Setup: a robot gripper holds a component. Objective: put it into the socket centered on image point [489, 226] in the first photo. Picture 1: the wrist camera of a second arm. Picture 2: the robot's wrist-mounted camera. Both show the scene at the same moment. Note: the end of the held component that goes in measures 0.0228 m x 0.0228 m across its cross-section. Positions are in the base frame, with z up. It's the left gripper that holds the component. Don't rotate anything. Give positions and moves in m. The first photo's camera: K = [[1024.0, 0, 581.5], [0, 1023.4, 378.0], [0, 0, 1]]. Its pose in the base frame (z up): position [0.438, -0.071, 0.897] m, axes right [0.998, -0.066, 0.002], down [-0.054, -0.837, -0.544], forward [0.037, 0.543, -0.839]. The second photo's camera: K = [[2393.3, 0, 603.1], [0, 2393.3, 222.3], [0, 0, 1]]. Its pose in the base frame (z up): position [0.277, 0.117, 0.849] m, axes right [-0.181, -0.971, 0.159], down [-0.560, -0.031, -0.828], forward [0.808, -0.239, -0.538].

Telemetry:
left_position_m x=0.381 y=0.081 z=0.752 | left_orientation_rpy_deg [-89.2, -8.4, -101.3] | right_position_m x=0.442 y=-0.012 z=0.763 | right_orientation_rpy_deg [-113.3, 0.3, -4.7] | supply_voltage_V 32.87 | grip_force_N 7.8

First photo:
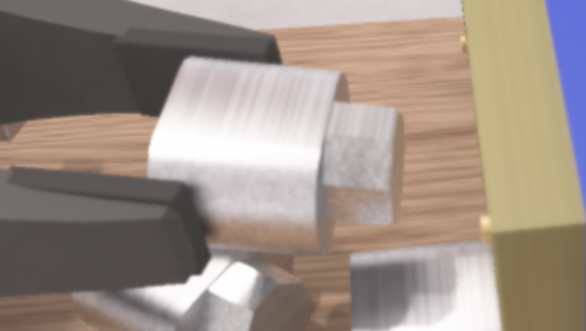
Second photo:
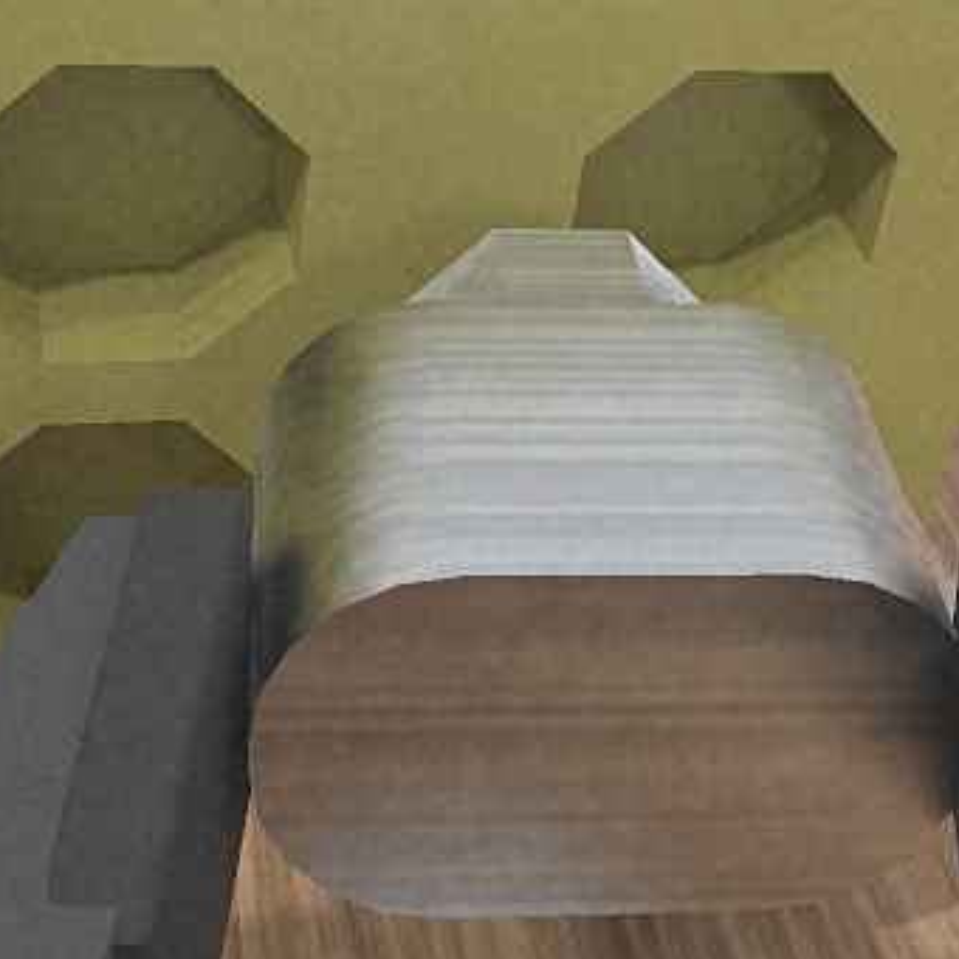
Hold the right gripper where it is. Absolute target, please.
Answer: x=0.442 y=-0.012 z=0.763
